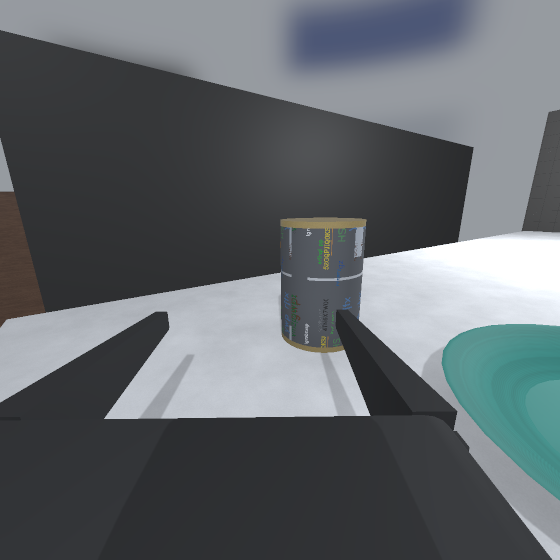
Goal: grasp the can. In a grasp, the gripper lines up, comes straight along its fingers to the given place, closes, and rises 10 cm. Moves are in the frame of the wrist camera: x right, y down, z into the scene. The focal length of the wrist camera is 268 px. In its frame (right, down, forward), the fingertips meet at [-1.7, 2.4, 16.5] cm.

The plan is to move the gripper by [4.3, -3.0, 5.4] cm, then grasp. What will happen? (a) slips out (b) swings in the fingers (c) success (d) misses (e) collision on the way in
a

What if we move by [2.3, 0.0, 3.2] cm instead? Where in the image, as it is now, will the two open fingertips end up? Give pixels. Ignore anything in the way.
[217, 313] and [358, 311]

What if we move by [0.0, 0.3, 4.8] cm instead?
[193, 313] and [323, 312]

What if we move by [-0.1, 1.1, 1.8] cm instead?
[177, 331] and [328, 329]

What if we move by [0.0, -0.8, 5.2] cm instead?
[195, 300] and [322, 298]

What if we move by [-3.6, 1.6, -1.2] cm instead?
[96, 350] and [277, 348]

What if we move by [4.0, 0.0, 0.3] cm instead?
[234, 319] and [398, 317]

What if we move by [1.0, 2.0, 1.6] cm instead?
[192, 346] and [345, 344]

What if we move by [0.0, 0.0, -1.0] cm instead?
[160, 322] and [339, 320]
